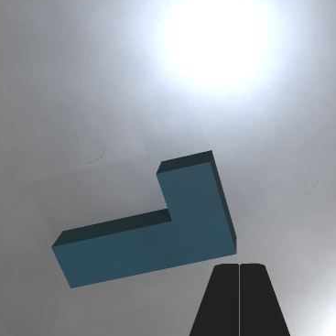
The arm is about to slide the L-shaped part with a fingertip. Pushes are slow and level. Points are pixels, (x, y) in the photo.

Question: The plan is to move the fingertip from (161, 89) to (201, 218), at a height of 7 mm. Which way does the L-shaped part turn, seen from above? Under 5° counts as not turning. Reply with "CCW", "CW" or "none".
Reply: CW
